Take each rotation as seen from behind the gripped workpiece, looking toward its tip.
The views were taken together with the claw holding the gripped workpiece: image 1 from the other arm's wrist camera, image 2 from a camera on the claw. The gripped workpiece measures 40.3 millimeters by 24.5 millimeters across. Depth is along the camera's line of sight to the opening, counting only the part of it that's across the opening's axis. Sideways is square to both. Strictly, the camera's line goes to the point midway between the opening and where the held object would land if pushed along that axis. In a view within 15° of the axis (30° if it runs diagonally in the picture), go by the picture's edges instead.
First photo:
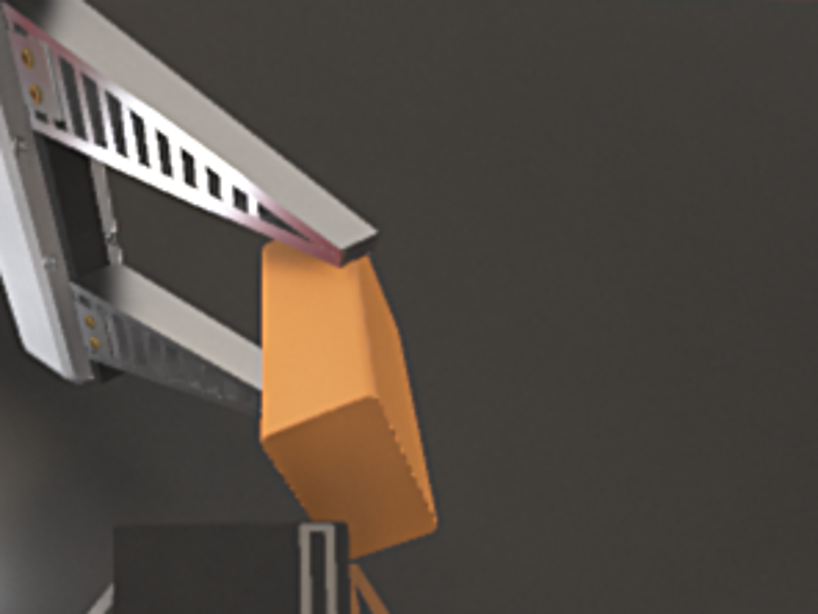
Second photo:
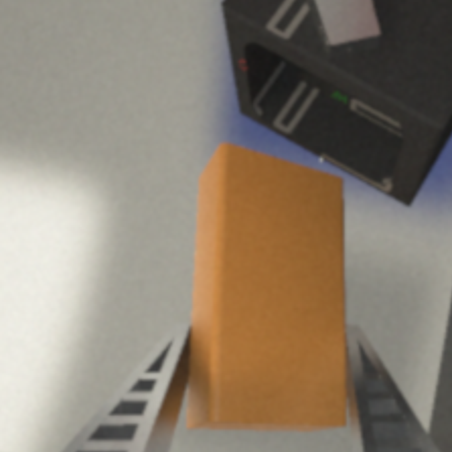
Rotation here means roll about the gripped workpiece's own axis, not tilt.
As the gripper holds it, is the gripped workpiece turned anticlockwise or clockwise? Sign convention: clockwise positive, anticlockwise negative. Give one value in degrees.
+26

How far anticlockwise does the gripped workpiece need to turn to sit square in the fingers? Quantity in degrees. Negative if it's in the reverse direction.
+26

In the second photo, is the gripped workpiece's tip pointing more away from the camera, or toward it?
Away
